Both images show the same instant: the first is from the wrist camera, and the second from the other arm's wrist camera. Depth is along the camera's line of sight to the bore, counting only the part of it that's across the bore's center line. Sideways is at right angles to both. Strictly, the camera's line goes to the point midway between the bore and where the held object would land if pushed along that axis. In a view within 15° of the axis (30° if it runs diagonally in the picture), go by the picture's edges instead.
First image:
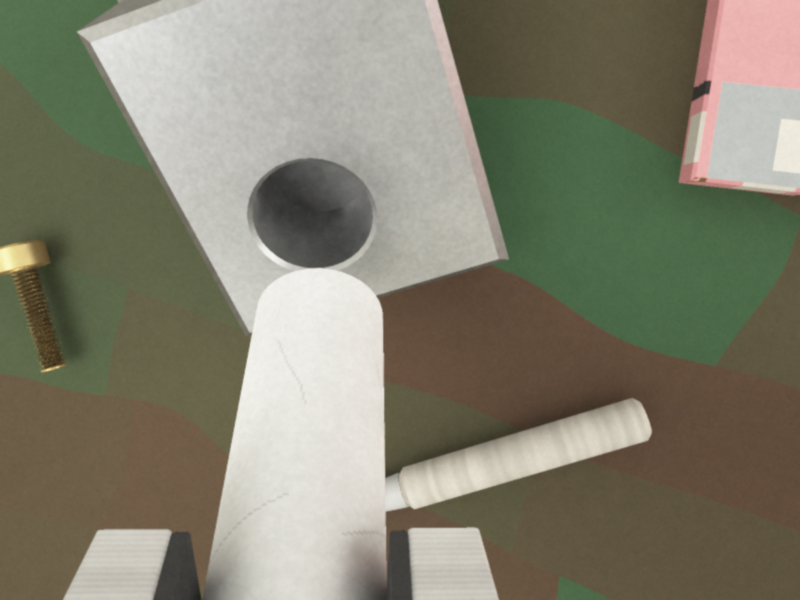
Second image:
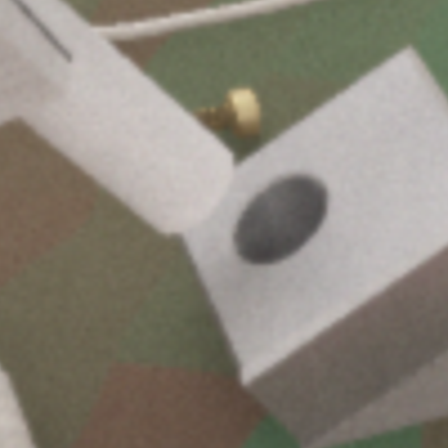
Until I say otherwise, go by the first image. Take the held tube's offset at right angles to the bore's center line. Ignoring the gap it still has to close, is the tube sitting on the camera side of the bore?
No
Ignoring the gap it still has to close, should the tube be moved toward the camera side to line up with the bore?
Yes
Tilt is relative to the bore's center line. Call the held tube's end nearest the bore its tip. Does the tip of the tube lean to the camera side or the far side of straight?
It leans to the camera side, by 8°.
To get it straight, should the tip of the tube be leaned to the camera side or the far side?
Lean it 8° to the far side.
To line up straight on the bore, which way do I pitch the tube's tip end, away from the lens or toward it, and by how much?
Away from the lens, 8°
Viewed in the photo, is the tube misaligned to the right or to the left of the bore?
Right
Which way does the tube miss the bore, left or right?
right
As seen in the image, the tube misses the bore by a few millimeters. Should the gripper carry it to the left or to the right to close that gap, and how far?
To the left, 2.5 mm
